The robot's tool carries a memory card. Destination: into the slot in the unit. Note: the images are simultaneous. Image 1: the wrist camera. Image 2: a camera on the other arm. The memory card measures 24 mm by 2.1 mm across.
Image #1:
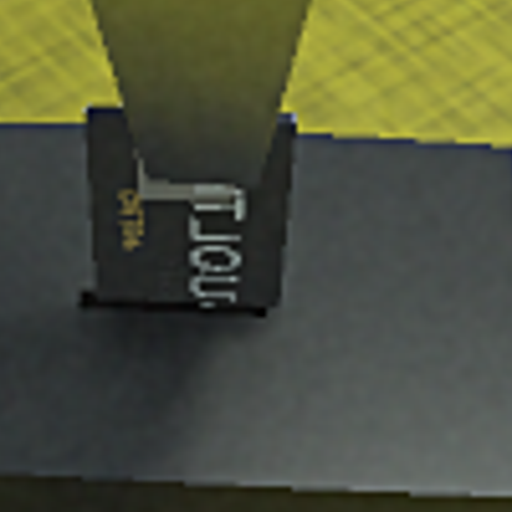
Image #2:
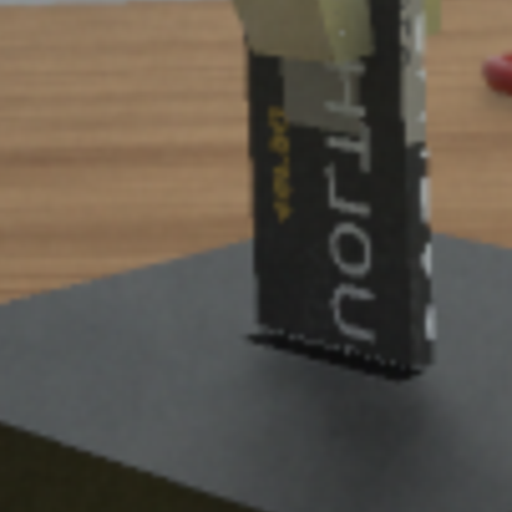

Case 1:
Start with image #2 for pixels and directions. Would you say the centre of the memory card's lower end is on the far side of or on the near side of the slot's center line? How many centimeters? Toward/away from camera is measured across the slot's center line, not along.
0.16 cm to the near side
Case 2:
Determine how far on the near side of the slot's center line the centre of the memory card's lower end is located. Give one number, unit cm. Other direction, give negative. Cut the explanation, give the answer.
0.16
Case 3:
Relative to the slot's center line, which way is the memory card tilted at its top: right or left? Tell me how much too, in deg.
5° right
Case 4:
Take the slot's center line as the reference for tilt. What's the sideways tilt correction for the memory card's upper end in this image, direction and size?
Left, 5°
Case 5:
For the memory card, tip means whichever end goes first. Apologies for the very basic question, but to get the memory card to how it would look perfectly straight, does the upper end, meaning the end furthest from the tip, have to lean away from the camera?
No
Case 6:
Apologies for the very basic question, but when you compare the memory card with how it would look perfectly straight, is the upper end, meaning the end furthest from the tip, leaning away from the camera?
Yes
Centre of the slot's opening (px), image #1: (172, 302)
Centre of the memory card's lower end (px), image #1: (188, 297)
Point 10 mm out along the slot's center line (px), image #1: (171, 257)
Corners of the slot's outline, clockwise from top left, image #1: (80, 289), (267, 297), (267, 316), (77, 308)
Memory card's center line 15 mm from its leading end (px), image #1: (189, 217)
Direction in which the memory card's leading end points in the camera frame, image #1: [-0.02, 0.59, 0.81]
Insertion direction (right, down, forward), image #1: [-0.01, 0.51, 0.86]
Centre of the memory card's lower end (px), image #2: (343, 345)
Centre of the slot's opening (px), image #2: (330, 355)
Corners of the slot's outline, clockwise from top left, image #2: (237, 338), (267, 330), (428, 373), (398, 382)
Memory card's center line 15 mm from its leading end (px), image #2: (336, 172)
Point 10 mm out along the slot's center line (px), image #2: (315, 243)
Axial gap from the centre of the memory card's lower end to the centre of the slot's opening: 0.12 cm
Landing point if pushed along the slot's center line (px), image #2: (344, 358)
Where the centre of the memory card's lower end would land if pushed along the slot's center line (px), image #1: (188, 302)
